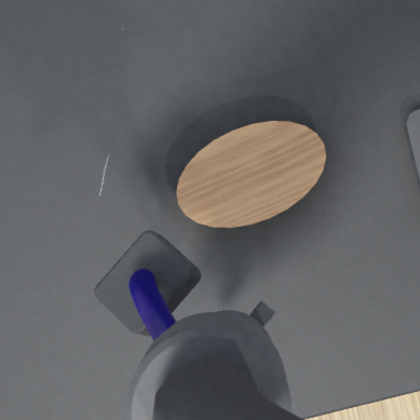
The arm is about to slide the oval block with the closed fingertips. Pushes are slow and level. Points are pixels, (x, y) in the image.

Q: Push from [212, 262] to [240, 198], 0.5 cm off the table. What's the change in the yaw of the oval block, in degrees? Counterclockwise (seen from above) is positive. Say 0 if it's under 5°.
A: 0
